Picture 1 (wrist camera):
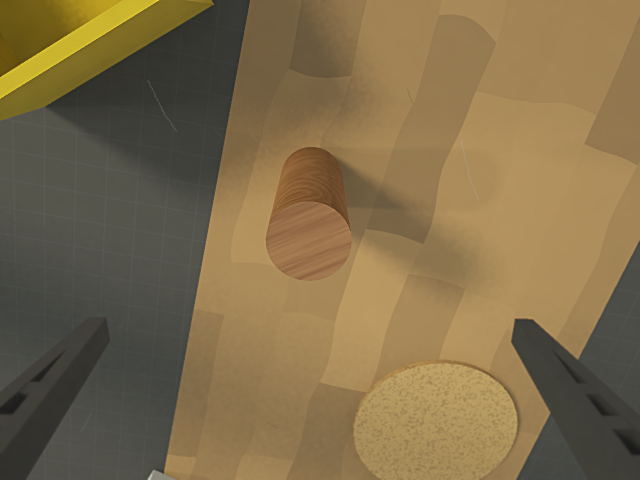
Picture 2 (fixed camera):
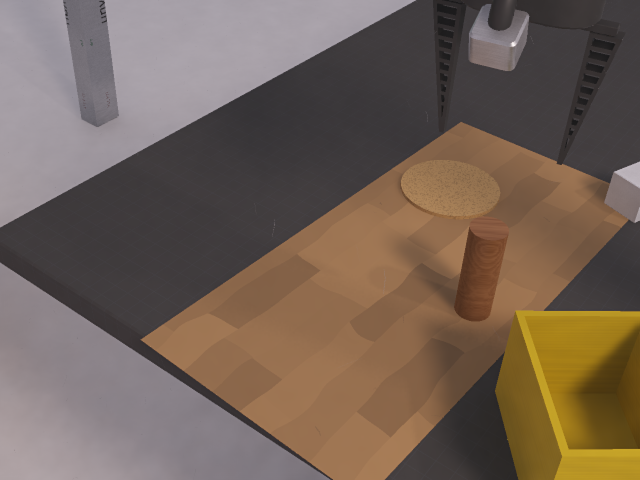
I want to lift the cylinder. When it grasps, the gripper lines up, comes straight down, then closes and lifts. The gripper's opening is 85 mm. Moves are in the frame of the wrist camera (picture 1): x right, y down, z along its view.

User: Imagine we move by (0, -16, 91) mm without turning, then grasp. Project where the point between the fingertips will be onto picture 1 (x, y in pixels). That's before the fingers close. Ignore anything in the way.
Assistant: (314, 246)

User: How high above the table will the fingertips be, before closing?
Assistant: 83 mm

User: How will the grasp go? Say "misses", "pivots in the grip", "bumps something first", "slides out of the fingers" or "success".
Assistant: success

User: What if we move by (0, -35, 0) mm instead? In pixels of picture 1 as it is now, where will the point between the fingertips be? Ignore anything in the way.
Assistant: (310, 164)

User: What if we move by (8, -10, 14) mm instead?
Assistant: (347, 276)

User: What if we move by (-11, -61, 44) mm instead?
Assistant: (274, 95)
